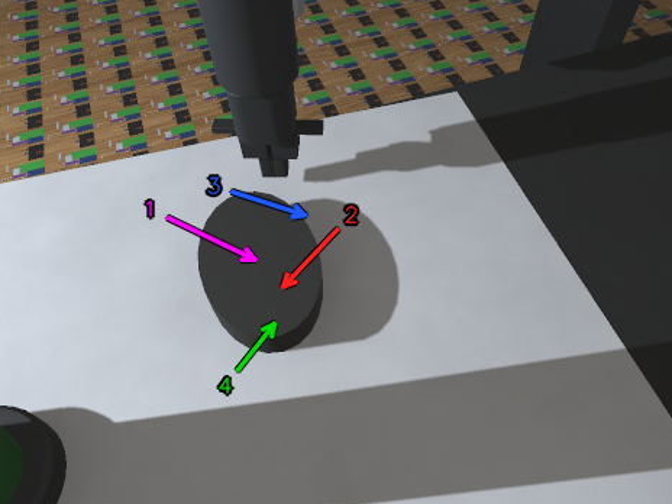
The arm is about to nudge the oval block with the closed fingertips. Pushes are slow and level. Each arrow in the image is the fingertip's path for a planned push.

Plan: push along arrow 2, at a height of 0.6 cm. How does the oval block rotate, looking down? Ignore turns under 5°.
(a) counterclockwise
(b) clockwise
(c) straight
b
